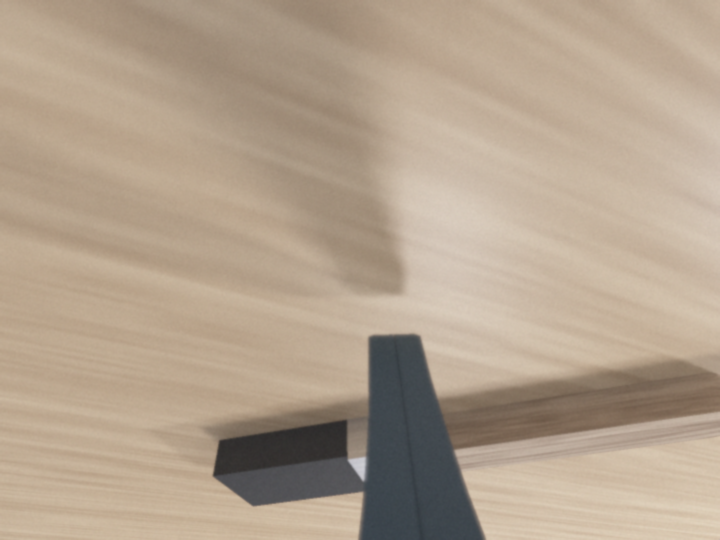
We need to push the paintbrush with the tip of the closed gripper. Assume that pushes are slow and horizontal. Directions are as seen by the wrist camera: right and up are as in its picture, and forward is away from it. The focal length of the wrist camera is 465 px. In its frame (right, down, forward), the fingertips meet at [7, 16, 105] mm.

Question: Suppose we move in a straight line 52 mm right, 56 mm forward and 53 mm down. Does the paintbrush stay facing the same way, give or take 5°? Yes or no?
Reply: No

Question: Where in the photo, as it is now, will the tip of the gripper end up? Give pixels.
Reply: [532, 467]

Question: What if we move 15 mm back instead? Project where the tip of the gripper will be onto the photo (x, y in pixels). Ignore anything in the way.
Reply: [398, 351]

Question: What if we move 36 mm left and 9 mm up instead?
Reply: [231, 301]

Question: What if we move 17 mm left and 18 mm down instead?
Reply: [315, 419]

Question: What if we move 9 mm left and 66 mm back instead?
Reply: [340, 461]

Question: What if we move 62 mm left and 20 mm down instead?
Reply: [115, 430]
